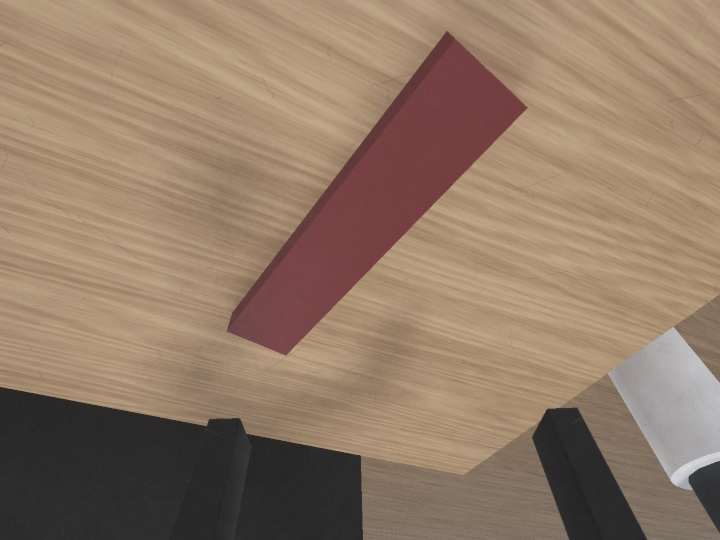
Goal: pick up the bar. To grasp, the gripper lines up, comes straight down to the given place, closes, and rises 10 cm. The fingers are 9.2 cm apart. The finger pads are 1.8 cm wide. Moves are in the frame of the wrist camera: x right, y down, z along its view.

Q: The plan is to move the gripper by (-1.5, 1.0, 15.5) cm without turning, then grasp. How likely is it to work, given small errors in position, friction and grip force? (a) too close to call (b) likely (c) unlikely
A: c

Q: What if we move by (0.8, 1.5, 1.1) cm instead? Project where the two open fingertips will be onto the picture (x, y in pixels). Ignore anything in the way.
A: (278, 463) and (548, 454)

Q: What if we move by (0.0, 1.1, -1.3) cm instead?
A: (232, 491) and (559, 481)

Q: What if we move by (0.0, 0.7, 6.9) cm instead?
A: (286, 388) and (475, 383)

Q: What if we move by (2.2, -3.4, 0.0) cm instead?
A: (315, 325) and (607, 317)
